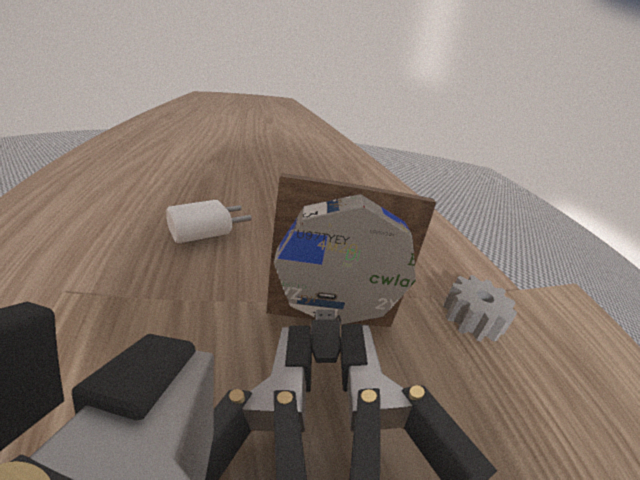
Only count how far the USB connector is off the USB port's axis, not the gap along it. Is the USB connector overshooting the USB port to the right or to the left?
left
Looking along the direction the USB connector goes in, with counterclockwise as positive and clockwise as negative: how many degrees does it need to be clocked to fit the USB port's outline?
-11°
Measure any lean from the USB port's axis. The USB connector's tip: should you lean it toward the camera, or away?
away
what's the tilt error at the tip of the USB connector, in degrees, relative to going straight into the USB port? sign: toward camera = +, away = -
+7°
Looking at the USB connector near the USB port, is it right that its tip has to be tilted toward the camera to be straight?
No
